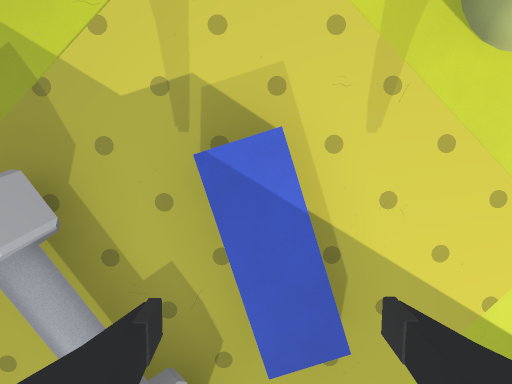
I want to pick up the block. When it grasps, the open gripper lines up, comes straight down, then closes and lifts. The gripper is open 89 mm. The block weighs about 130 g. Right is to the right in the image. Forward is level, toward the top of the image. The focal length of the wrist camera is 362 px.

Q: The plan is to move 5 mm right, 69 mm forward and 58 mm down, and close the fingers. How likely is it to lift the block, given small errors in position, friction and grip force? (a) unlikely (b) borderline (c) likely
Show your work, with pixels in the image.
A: Open fingertips: (193, 145) and (357, 146)
Their height above the table: 4 mm
Way in: clear.
The fingers overlap it by 22 mm from their tips.
Width at the pads: 46 mm
Once gripped, the pads press on it about 5° from head-on.
Weight: about 130 g
Center of mass: (273, 251), 58 mm horizontally from the middle of where it's gripped
The pads can hold that.
Answer: c

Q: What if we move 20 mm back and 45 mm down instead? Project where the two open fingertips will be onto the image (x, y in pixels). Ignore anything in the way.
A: (183, 313) and (349, 312)

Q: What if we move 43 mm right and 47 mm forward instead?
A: (269, 200) and (494, 200)
